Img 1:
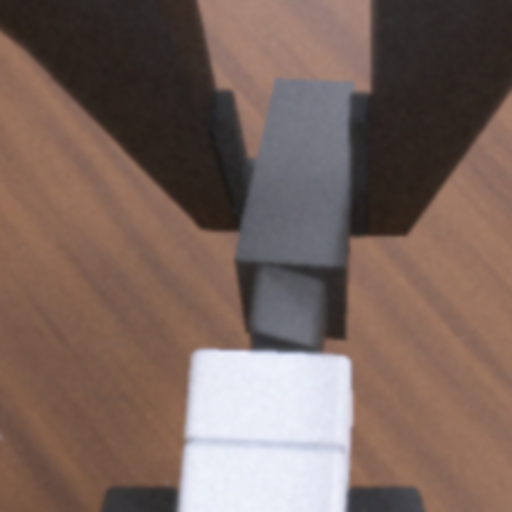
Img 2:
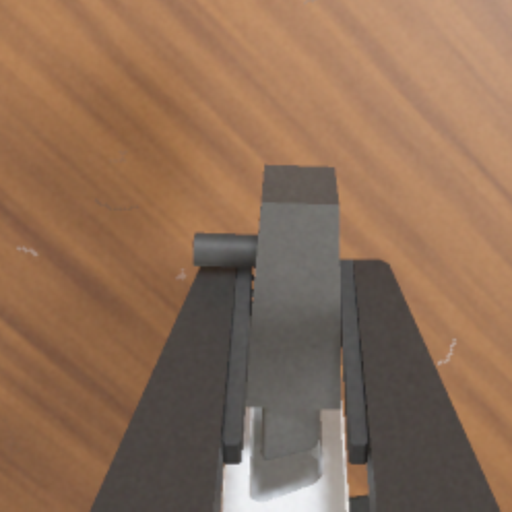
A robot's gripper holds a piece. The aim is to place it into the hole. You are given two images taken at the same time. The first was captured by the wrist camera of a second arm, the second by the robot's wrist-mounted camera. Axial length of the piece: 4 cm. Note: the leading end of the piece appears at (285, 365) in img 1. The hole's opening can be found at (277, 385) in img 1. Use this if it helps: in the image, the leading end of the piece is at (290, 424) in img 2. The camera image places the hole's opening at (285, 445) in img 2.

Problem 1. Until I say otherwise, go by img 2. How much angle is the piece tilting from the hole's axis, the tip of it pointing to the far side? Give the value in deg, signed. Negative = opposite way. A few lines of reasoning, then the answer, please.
Tip at (290, 424)
30 mm back along its center line: (297, 244)
If it were straight, that would be at (289, 265)
The difference has a component of 23.6 px to the far side
At about 4.27 px/mm, that's 23.6 / 4.27 = 5.5 mm
Its back end leans asin(5.5 / 30) = 11° that way, so its tip points to the near side
Answer: -11
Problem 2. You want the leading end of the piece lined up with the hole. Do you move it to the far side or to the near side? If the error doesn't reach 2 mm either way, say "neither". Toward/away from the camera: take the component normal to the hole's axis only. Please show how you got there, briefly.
Img 2: tip at (290, 424), hole at (285, 445)
Img 1: tip at (285, 365), hole at (277, 385)
Let g be the gap along the axis, d the offset away from img 2's camera, and s the offset to the right in img 2
s ≈ 0.7 mm
In img 2 it looks 3.0 mm out along the axis: 0.68 g + 0.74 d = 3.0
In img 1 it looks 2.6 mm out along the axis: 0.96 g - 0.27 d + 0.02 s = 2.6
Solving: g = 3.0 mm, d = 1.3 mm
Answer: neither
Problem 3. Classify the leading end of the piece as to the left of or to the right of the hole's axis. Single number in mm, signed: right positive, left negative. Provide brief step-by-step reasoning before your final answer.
Tip at (290, 424), hole at (285, 445)
Gap along the axis ≈ 3.0 mm
Pushed straight in, it lands at (290, 439)
Its miss has a component of 4.6 px right
Scale that way ≈ 6.44 px/mm
Offset = 4.6 / 6.44 = 0.7 mm
Answer: 0.7
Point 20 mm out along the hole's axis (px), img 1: (287, 236)
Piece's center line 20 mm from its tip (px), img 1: (301, 232)
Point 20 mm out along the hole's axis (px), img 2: (285, 343)
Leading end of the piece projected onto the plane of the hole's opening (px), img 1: (284, 388)
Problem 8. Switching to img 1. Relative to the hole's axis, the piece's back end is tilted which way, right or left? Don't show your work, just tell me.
Right
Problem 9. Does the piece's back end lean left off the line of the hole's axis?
No
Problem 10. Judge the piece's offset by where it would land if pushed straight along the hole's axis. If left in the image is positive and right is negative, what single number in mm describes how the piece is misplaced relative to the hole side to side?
-0.8 mm
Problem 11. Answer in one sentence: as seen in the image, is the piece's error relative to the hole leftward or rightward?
Its error is rightward.
